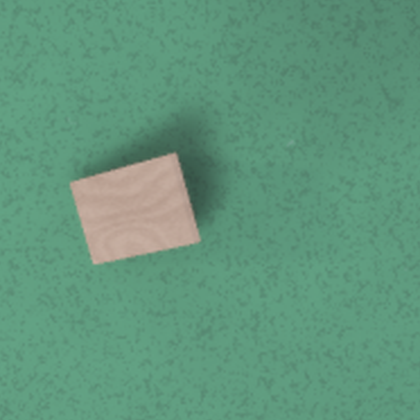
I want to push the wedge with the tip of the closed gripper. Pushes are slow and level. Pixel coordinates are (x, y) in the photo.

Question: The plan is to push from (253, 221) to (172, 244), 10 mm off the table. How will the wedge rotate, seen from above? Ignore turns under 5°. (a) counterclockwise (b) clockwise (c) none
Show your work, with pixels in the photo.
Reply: In the photo, it goes mostly left.
The center of mass is at (147, 206).
The push's line passes below the center of mass.
Pushing left, below the center of mass, turns it clockwise.
Answer: b
